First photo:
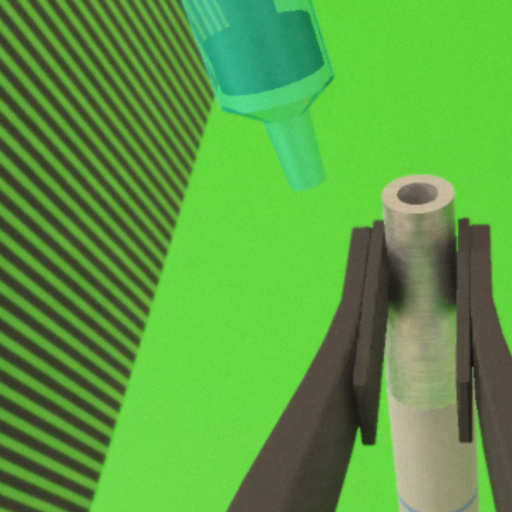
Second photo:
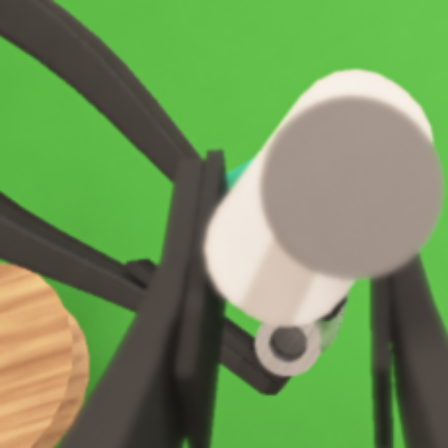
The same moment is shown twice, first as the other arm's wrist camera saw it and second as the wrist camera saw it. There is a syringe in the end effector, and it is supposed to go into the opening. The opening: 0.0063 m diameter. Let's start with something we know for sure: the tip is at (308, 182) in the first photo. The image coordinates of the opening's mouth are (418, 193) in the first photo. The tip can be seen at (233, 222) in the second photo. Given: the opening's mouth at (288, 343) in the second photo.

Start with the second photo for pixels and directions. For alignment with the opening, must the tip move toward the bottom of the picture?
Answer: Yes

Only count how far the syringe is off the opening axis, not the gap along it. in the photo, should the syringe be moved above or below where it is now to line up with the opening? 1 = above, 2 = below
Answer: 2

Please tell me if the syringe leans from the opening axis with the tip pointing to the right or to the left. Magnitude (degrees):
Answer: Left, 14 deg

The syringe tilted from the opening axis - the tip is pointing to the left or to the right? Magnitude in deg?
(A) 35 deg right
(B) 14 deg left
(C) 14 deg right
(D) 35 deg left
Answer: B

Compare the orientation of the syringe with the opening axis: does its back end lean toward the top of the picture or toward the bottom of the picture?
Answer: Up

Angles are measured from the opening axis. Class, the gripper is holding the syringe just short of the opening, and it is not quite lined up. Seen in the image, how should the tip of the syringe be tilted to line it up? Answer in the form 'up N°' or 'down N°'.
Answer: up 4°
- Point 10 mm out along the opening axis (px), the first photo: (413, 134)
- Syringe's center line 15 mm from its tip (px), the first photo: (270, 69)
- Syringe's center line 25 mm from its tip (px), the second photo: (256, 216)
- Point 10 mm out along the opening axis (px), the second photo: (283, 351)
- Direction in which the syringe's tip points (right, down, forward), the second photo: [-0.28, 0.10, 0.95]
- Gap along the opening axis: 13.4 mm
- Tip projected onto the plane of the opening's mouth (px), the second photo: (243, 219)
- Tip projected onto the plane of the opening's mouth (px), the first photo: (320, 268)
